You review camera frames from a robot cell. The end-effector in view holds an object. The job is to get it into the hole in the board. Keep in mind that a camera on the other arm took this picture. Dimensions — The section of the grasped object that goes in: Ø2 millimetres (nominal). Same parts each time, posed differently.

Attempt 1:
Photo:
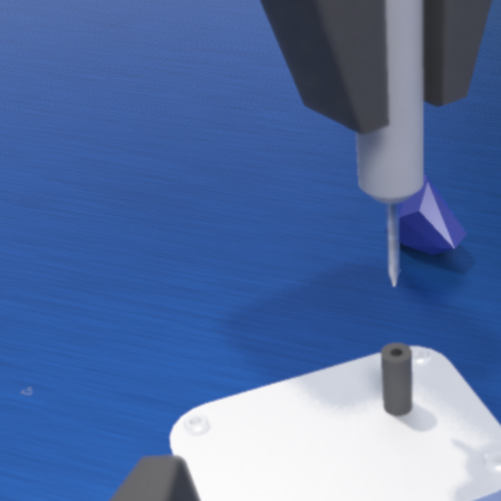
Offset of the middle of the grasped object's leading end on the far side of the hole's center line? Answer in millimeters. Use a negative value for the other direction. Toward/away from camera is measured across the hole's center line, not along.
0.0
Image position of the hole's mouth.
(396, 352)

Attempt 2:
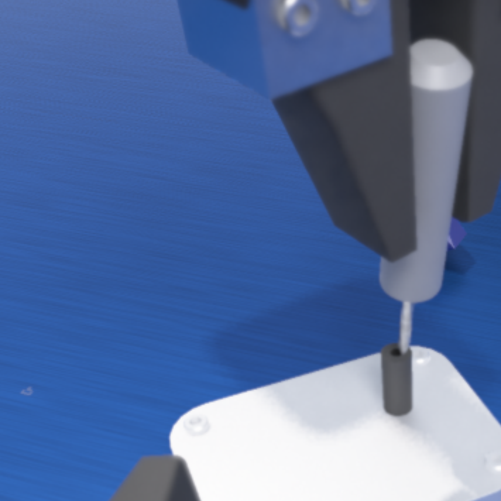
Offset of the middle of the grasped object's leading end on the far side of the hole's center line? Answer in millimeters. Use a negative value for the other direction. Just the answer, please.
-1.2
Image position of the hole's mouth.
(396, 352)

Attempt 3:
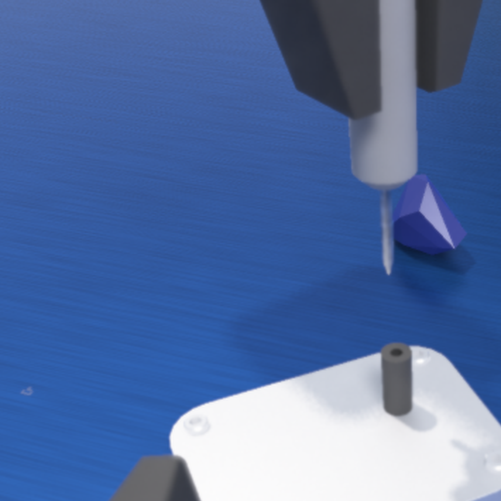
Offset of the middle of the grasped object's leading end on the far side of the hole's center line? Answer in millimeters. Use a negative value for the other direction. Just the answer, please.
+0.6
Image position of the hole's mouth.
(396, 352)
